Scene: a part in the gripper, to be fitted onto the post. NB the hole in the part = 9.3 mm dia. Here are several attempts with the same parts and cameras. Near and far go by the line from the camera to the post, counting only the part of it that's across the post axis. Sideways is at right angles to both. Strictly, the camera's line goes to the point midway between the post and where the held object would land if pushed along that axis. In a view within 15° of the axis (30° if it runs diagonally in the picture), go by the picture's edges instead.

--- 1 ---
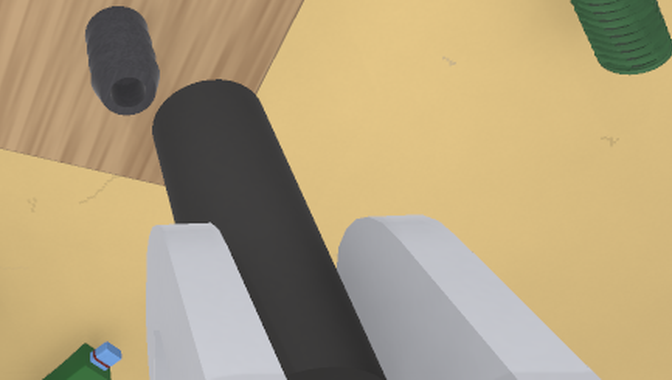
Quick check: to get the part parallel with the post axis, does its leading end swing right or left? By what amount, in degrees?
right, 1°

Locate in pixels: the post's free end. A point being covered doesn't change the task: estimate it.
(128, 92)

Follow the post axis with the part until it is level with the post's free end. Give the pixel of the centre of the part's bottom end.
(202, 107)

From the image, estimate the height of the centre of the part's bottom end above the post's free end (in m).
0.0031 m

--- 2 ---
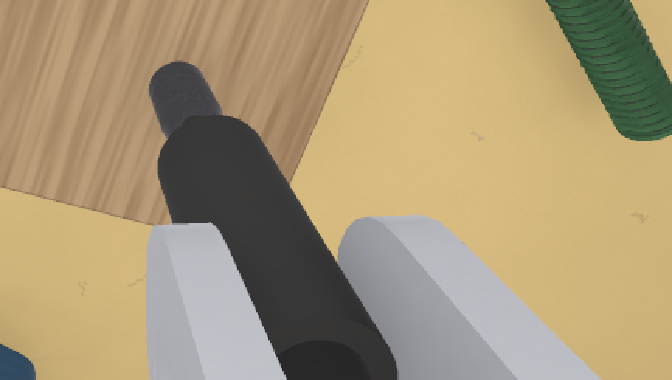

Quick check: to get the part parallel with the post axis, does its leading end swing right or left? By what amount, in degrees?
0°

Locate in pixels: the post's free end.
(196, 130)

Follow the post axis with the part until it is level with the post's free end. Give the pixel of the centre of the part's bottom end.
(196, 130)

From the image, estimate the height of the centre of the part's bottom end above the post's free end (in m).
0.0095 m

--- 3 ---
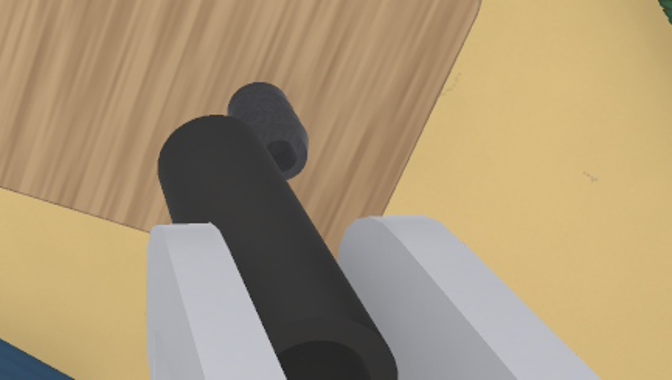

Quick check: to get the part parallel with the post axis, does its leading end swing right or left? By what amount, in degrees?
right, 4°

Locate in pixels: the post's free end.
(279, 156)

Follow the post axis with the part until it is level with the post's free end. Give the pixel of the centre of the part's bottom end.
(209, 157)

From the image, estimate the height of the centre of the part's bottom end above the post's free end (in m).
0.0017 m

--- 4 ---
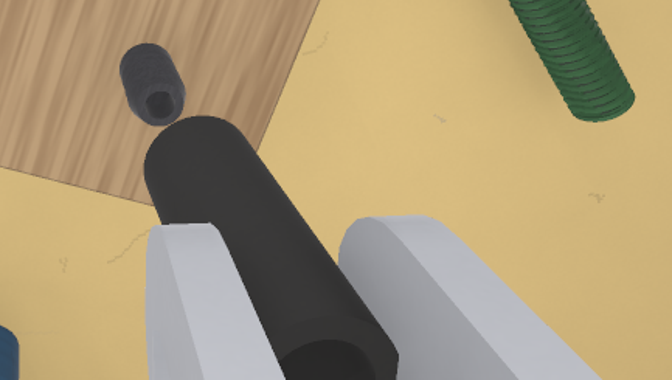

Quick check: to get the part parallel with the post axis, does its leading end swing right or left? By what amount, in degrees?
right, 3°

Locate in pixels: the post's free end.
(160, 105)

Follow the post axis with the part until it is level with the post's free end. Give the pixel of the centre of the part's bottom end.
(172, 105)

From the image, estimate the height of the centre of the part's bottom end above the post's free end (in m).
0.0178 m
